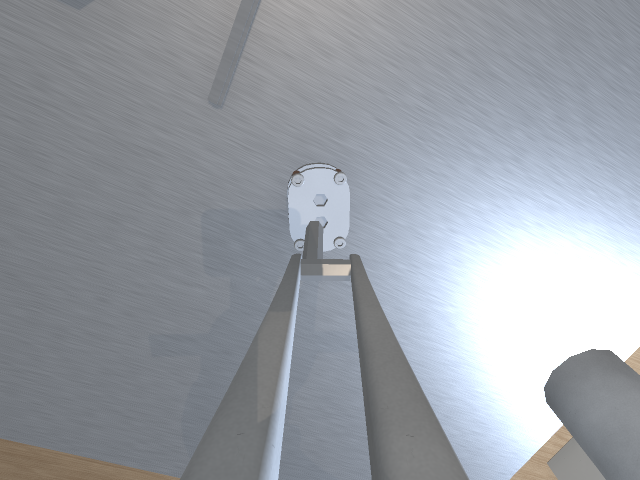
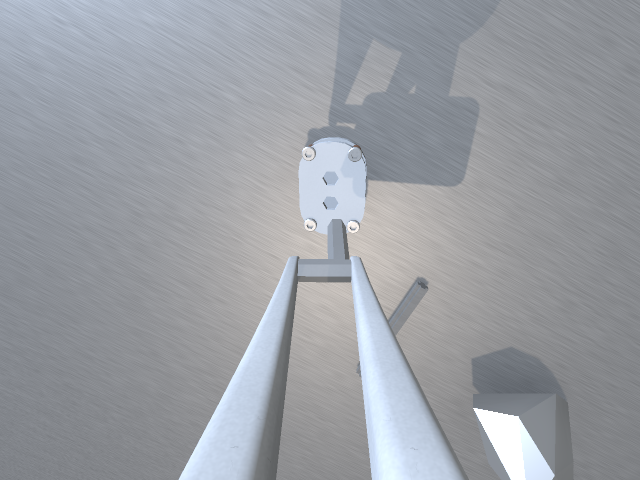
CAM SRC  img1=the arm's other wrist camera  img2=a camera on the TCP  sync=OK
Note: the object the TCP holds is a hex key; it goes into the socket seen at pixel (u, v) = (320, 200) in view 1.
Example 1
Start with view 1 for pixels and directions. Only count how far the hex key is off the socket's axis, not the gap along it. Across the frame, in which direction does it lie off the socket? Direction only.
left
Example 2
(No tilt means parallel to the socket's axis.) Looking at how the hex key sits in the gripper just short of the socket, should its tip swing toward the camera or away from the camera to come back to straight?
Its tip should swing 2° toward the camera.
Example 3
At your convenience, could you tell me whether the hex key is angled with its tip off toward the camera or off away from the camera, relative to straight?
Away
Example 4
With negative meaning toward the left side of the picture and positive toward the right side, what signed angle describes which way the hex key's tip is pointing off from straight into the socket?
+7°
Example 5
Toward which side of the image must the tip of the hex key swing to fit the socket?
Left
